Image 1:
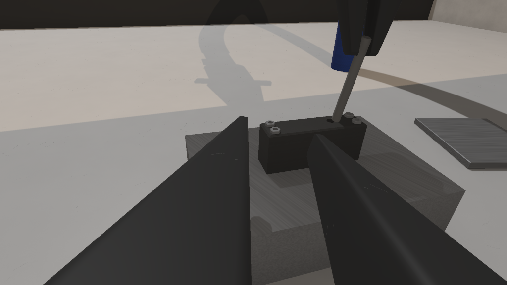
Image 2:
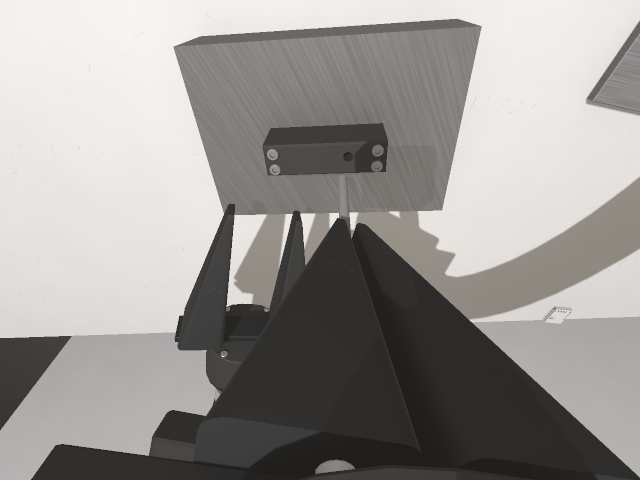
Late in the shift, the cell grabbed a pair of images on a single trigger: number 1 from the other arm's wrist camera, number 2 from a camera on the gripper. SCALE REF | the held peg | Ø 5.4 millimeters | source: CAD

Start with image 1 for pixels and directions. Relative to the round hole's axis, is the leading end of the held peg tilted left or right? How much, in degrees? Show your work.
Leading end at [335, 120]
50 mm back along its center line: [364, 43]
If it were straight, that would be at [351, 37]
The difference has a component of 13.3 px right
At about 1.96 px/mm, that's 13.3 / 1.96 = 6.8 mm
Its tail end leans asin(6.8 / 50) = 8° that way, so its leading end points left
Answer: 8° left
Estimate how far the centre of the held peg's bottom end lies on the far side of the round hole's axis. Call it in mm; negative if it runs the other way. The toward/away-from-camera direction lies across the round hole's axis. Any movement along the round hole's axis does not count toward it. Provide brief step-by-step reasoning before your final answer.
Image 1: leading end at [335, 120], round hole at [330, 120]
Image 2: leading end at [342, 178], round hole at [348, 156]
Let g be the gap along the axis, d the offset away from image 1's camera, and s the offset to the right in image 1
s ≈ 2.9 mm
In image 1 it looks 0.9 mm out along the axis: 0.91 g + 0.42 d = 0.9
In image 2 it looks 11.5 mm out along the axis: 0.41 g - 0.73 d + 0.54 s = 11.5
Solving: g = 5.8 mm, d = -10.4 mm
Answer: -10.4
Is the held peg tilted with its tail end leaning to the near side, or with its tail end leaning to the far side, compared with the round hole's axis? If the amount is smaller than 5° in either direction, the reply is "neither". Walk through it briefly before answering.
If it were straight, the held peg would be seen about 66° from end-on
It's seen about 58° from end-on
Its tail end leans 66 - 58 = 8° to the near side, so its leading end points to the far side
Answer: near side
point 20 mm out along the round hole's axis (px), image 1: [335, 92]
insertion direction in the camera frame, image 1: [-0.03, 0.86, 0.51]
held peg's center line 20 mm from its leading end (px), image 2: [343, 202]
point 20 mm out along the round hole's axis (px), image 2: [348, 173]
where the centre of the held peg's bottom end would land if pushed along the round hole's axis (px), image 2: [342, 173]
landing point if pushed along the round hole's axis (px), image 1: [333, 128]
